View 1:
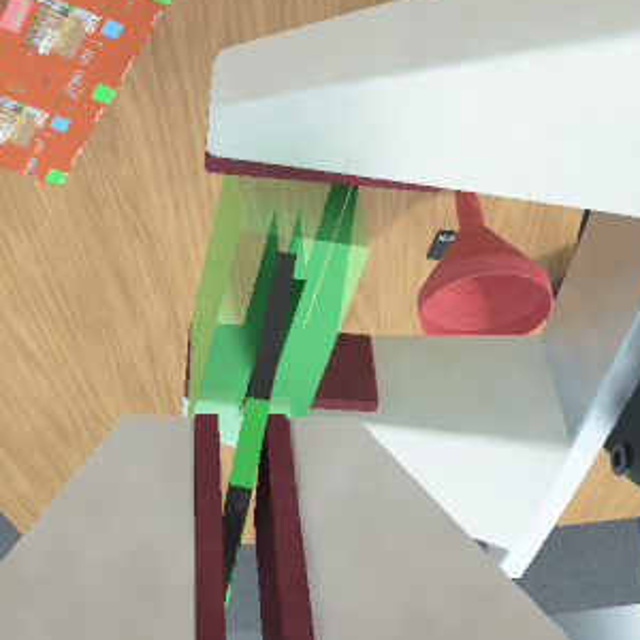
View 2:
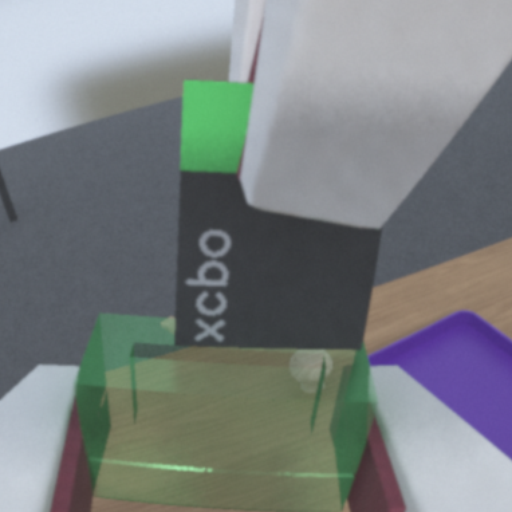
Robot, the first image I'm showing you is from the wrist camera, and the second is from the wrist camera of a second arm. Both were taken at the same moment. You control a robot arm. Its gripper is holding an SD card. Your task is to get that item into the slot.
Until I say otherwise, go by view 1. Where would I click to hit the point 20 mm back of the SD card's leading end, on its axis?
(246, 463)
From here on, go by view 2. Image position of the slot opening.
(228, 356)
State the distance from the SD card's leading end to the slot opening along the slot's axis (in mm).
1.4
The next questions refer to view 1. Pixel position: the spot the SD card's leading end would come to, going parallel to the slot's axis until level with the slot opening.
(272, 323)
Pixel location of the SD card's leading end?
(272, 331)
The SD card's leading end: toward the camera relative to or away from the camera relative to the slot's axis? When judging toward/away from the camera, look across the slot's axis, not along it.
Toward
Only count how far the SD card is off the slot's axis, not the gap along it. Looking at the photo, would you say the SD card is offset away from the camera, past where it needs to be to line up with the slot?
No
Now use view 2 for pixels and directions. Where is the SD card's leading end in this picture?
(269, 345)
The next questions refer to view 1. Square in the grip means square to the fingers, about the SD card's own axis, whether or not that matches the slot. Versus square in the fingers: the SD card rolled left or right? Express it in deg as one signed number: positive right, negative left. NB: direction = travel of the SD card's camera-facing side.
+3.3
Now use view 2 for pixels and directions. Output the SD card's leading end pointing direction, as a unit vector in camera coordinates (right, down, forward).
[-0.04, 0.94, 0.34]
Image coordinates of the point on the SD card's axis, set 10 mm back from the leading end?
(277, 272)
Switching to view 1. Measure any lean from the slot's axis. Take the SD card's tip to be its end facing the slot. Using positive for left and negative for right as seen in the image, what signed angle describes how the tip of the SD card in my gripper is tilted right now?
-9.7°
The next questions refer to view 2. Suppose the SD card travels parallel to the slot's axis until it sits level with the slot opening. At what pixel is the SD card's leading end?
(268, 354)
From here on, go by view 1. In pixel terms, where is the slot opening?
(270, 353)
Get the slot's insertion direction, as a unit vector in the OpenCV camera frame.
[0.03, -0.62, 0.79]
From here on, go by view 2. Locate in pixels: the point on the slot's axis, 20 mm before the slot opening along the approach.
(237, 213)
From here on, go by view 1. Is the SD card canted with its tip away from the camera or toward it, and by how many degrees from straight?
Tip away from the camera, 3.3°
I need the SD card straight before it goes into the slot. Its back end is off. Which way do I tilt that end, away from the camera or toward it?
Away from the camera.
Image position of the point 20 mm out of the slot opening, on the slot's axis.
(275, 488)
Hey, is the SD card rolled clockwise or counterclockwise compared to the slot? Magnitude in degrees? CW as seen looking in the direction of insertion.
4.7° counterclockwise
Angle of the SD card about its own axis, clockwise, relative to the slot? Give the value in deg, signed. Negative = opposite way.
-4.7
